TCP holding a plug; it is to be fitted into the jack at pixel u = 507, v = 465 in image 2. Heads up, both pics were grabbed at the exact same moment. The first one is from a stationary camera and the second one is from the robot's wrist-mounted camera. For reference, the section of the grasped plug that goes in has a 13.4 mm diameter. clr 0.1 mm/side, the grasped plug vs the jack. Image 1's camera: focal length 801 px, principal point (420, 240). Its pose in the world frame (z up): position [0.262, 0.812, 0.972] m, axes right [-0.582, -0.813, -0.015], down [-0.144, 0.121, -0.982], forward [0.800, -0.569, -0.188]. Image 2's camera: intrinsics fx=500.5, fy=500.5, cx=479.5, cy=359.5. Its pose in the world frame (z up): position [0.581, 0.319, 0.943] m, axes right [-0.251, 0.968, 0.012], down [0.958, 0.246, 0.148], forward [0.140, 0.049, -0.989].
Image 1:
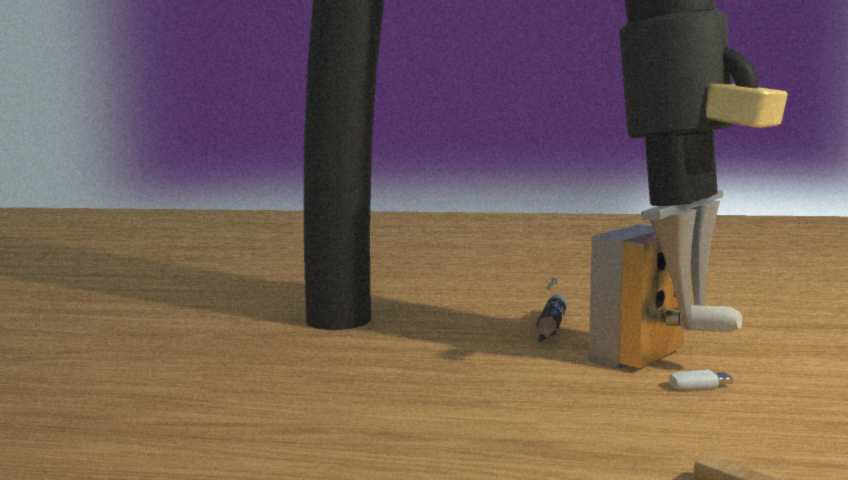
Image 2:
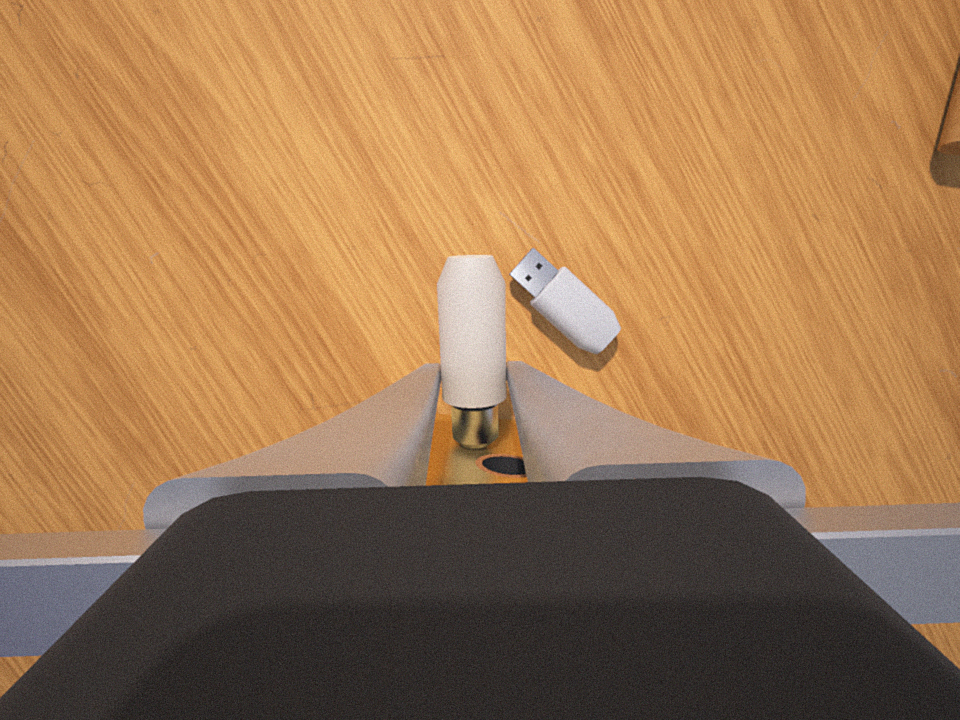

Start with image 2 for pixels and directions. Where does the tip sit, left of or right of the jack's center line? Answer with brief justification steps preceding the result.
Tip at (475, 441), jack at (507, 465)
Gap along the axis ≈ 0.9 mm
Pushed straight in, it lands at (475, 444)
Its miss has a component of 34.1 px left
Scale that way ≈ 3.6 px/mm
Offset = 34.1 / 3.6 = 9.5 mm
Answer: Left
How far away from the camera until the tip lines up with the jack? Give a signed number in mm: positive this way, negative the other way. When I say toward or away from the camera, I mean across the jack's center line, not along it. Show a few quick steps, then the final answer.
Image 2: tip at (475, 441), jack at (507, 465)
Image 1: tip at (666, 316), jack at (660, 298)
Let g be the gap along the axis, d the offset away from image 2's camera, and s the offset to the right in image 2
s ≈ -9.5 mm
In image 2 it looks 5.7 mm out along the axis: 0.94 g + 0.34 d + 0.01 s = 5.7
In image 1 it looks 12.2 mm across the axis (down is positive): 0.98 d + 0.22 s = 12.2
Solving: g = 0.9 mm, d = 14.6 mm
Answer: -14.6
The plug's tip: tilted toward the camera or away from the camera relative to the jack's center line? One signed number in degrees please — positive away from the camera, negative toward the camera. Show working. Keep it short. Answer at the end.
If it were straight, the plug would be seen about 72° from end-on
It's seen about 65° from end-on
Its rear end leans 72 - 65 = 7° toward the camera, so its tip points away from the camera
Answer: +7
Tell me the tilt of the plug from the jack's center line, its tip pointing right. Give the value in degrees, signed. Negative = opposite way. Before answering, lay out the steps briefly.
Tip at (475, 441)
50 mm back along its center line: (470, 268)
If it were straight, that would be at (490, 268)
The difference has a component of 18.9 px left
At about 3.67 px/mm, that's 18.9 / 3.67 = 5.1 mm
Its rear end leans asin(5.1 / 50) = 6° that way, so its tip points right
Answer: +6
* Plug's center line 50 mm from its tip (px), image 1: (734, 320)
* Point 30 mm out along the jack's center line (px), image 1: (698, 306)
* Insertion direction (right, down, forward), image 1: [-0.71, -0.12, 0.69]
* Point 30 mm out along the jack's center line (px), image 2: (518, 352)
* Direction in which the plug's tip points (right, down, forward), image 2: [0.02, 0.96, 0.27]
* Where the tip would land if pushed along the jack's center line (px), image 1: (664, 316)
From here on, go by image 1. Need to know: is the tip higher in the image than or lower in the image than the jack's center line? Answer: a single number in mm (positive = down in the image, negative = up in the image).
+12.0
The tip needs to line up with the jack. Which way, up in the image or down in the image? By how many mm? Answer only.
Up, 12.0 mm
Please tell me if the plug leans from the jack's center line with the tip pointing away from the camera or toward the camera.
Toward
